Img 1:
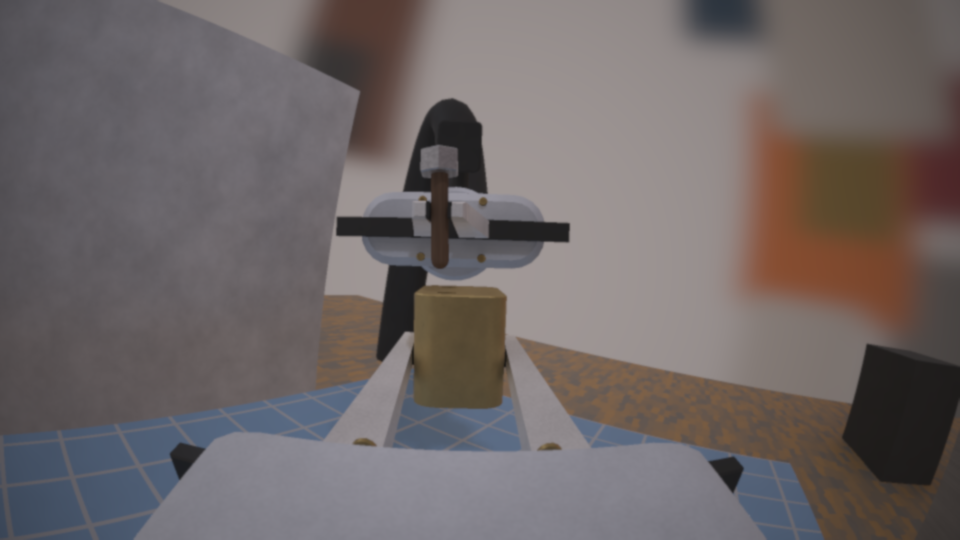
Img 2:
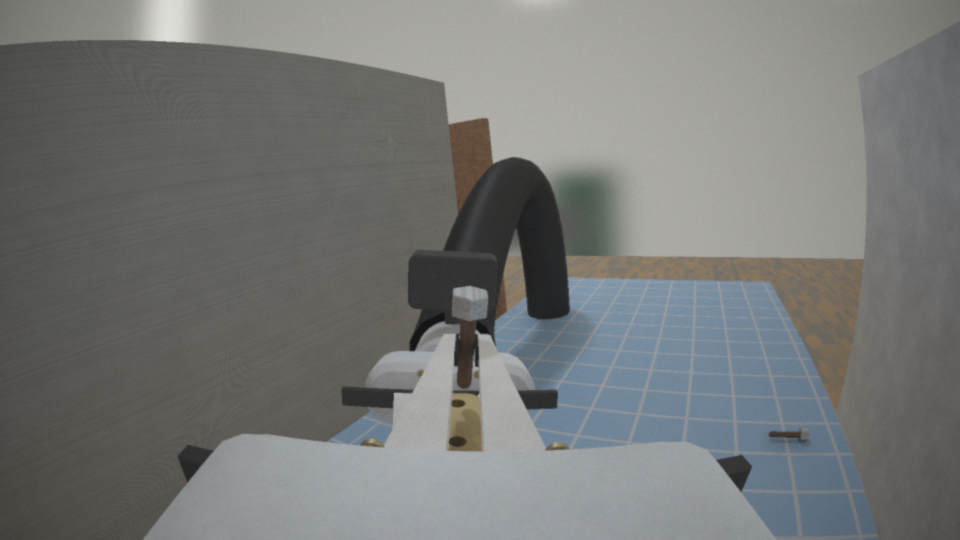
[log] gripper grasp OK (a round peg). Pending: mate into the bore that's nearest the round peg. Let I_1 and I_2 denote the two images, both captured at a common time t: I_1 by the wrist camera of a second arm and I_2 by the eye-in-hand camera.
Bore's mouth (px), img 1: [446, 292]
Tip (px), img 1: [440, 268]
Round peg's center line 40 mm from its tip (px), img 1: [439, 156]
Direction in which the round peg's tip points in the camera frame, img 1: [0.02, 1.00, -0.07]
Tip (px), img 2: [463, 387]
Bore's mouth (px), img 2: [457, 403]
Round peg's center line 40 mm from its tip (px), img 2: [470, 297]
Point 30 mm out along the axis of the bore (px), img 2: [458, 337]
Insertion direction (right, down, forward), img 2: [-0.02, 0.98, 0.21]
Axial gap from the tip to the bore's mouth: 8 mm
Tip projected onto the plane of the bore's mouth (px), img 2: [463, 404]
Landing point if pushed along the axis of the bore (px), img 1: [439, 292]

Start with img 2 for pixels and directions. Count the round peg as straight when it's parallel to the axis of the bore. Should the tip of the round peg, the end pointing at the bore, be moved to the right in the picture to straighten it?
Yes

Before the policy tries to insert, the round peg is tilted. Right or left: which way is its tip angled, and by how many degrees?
Left, 2.6 degrees

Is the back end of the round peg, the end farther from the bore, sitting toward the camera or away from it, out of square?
Toward the camera

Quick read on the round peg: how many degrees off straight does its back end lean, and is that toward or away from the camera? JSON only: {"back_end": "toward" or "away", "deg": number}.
{"back_end": "toward", "deg": 4.8}
